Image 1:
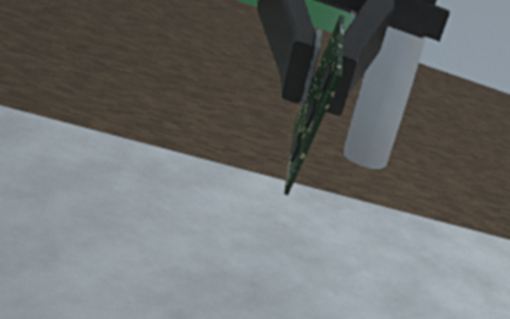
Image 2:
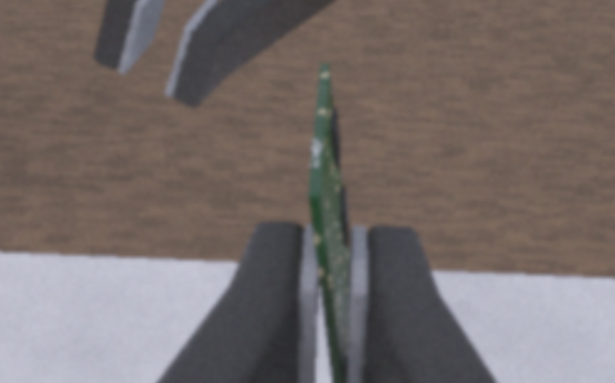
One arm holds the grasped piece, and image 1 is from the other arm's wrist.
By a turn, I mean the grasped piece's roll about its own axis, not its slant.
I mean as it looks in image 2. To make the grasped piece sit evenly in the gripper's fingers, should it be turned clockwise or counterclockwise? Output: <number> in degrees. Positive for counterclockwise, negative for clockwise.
-8

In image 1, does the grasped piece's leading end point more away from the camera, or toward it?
toward
